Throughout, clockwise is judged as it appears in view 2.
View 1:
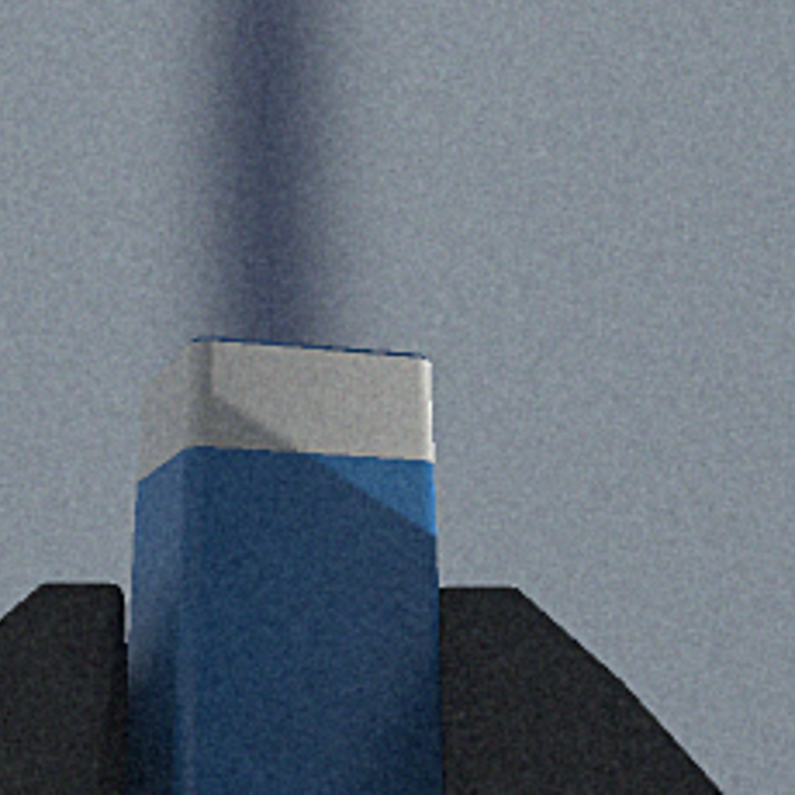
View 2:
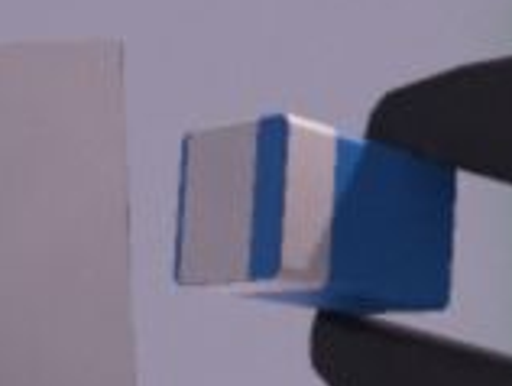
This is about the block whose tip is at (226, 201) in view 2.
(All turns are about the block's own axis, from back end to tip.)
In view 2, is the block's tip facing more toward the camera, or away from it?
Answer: toward
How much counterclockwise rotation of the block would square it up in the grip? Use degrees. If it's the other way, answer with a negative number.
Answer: -17
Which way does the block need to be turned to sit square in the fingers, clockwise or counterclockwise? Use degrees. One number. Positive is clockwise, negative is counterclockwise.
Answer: 17
